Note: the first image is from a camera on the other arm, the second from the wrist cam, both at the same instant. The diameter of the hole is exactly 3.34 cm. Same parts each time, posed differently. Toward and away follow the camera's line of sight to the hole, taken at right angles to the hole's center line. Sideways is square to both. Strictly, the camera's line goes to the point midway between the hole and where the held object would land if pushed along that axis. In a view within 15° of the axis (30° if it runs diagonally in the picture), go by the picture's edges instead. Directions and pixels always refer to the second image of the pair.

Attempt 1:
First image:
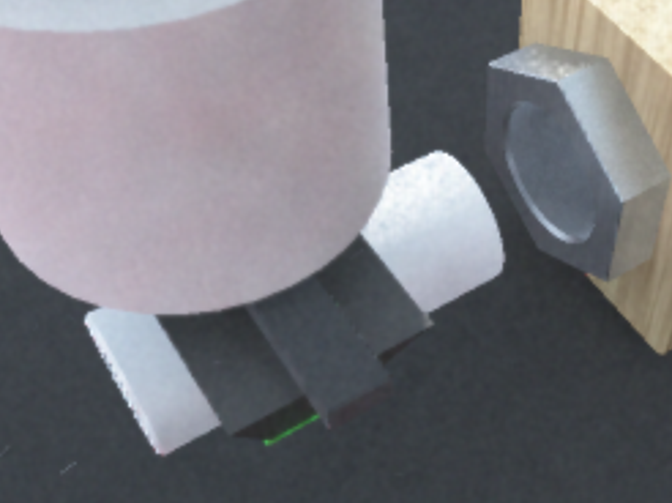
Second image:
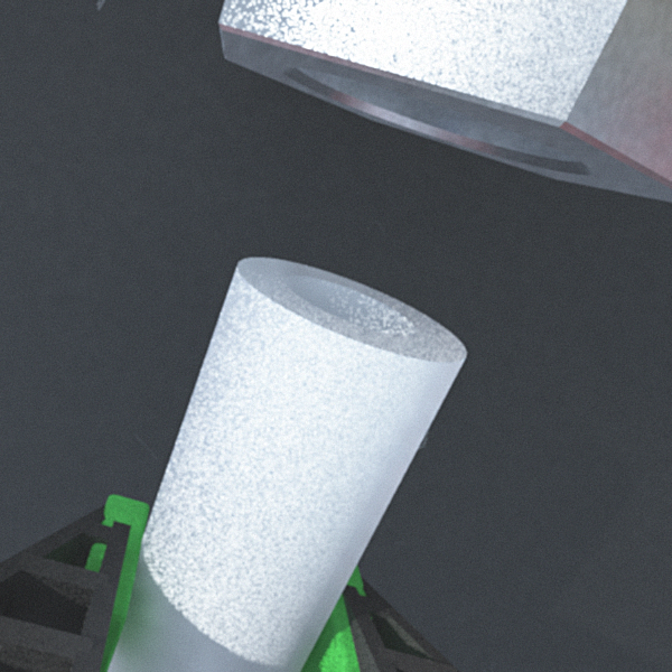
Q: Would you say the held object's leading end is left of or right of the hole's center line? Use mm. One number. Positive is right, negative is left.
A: 0.0
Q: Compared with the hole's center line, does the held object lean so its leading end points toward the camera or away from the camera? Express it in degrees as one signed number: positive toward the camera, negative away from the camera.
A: 0
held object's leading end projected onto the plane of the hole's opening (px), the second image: (427, 122)

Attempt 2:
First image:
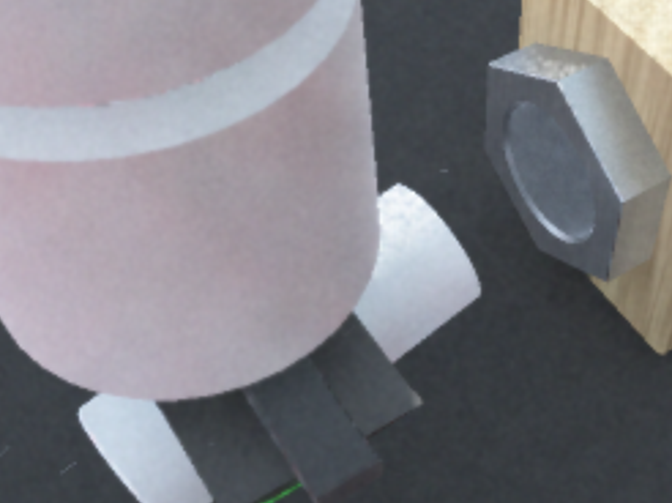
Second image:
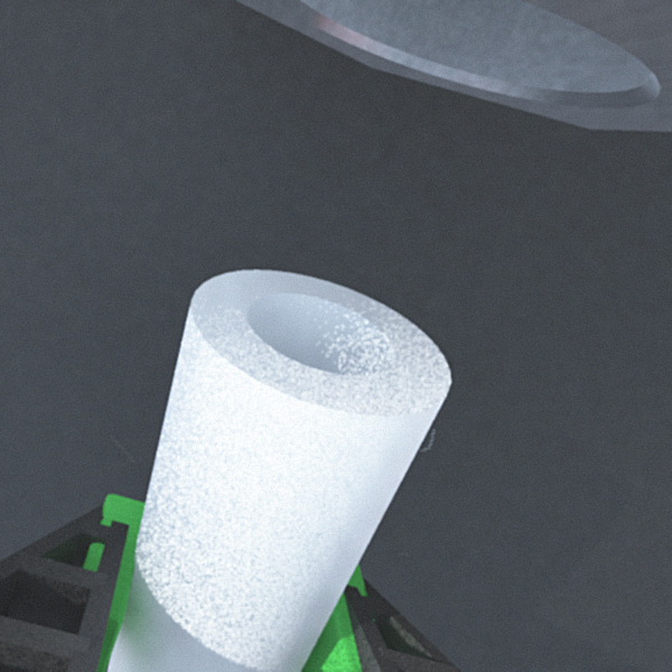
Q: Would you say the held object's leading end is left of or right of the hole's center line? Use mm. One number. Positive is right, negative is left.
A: -0.2
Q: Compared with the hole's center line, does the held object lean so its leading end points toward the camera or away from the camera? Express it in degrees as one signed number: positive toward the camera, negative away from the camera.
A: 10
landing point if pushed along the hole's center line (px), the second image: (437, 49)

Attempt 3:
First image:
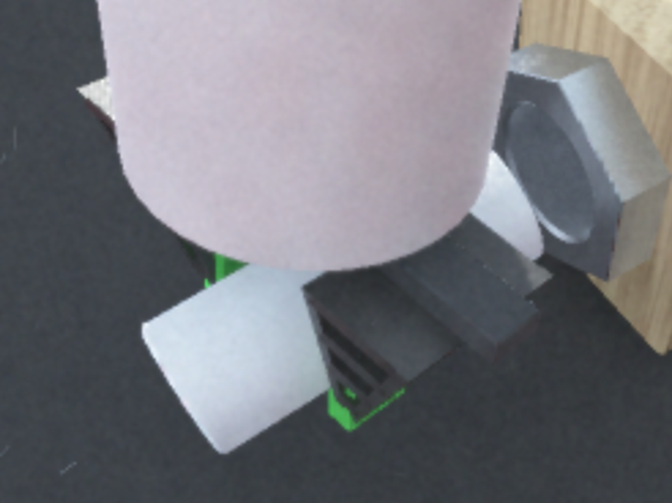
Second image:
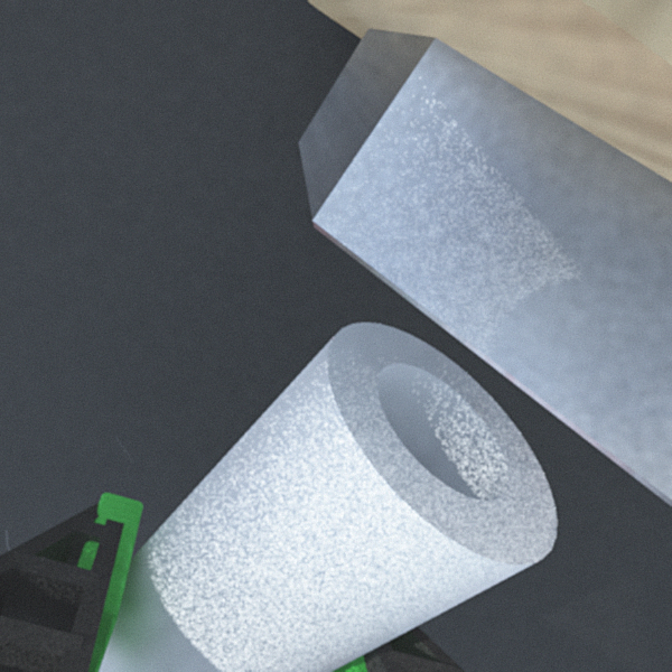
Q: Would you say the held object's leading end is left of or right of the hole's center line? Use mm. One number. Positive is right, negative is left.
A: 3.7
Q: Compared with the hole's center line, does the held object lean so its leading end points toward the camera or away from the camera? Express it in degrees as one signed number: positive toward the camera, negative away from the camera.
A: 7
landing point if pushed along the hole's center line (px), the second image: (540, 328)

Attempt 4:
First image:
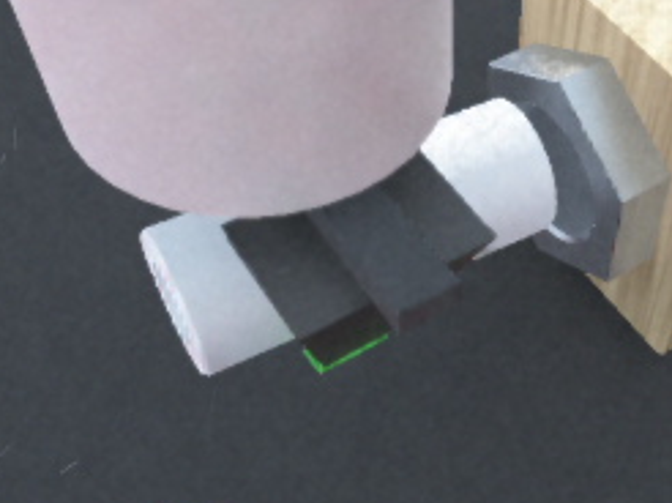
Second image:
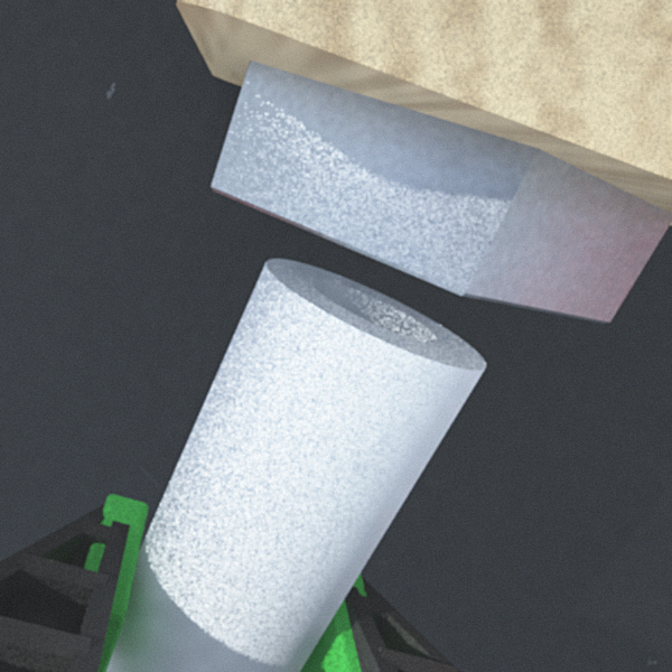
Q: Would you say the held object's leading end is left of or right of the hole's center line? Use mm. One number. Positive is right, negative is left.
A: 2.4
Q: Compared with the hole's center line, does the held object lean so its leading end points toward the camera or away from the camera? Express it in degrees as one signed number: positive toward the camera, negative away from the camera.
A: -2
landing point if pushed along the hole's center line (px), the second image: (400, 247)

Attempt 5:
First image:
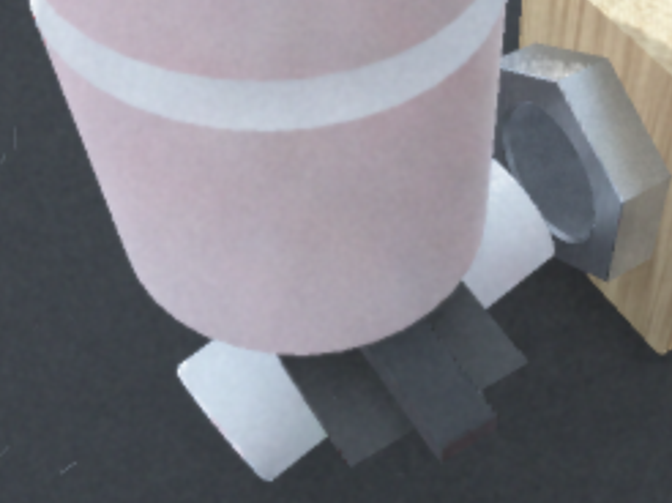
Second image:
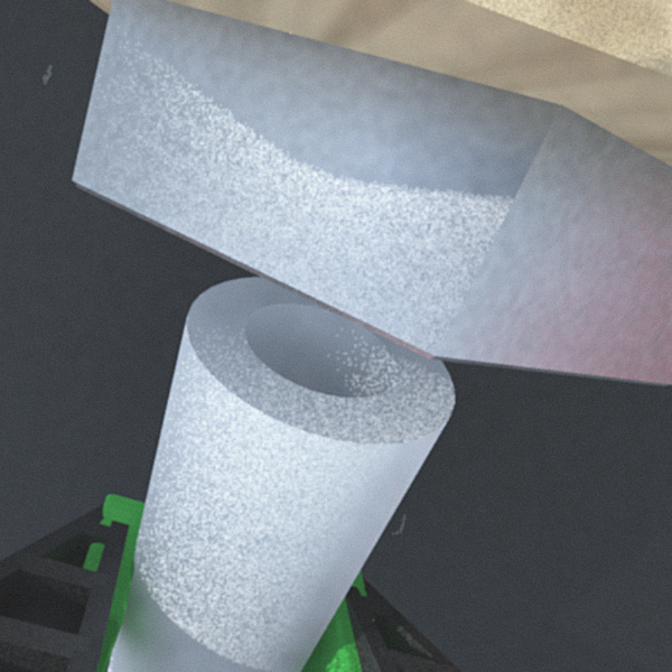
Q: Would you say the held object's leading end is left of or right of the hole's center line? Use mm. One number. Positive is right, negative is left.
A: 0.8
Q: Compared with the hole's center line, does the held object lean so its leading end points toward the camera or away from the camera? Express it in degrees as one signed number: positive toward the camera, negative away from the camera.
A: 13
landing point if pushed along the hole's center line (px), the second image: (360, 251)

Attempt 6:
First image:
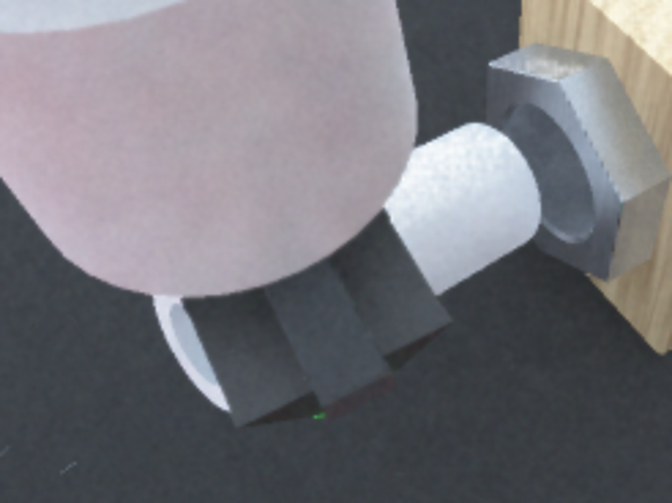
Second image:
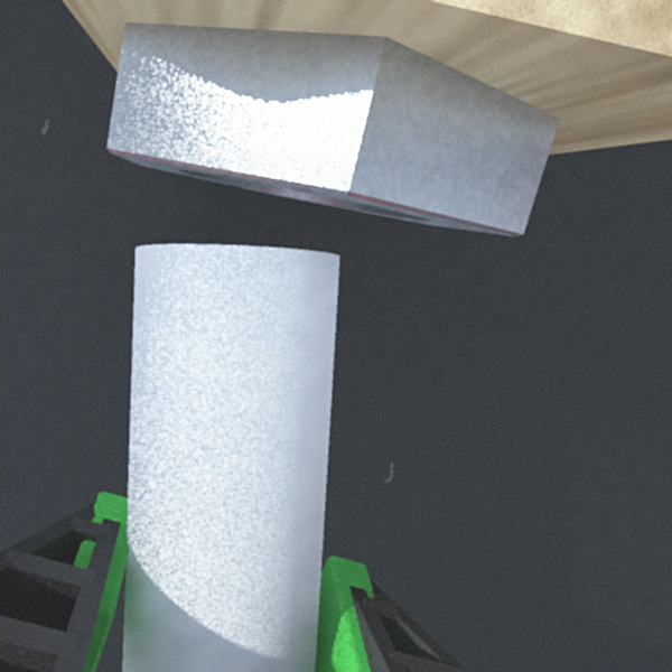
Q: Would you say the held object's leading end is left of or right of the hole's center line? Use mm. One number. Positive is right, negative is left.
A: -7.3
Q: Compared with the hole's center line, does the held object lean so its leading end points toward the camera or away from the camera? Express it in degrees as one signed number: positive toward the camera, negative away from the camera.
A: -8
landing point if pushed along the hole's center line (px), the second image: (250, 186)
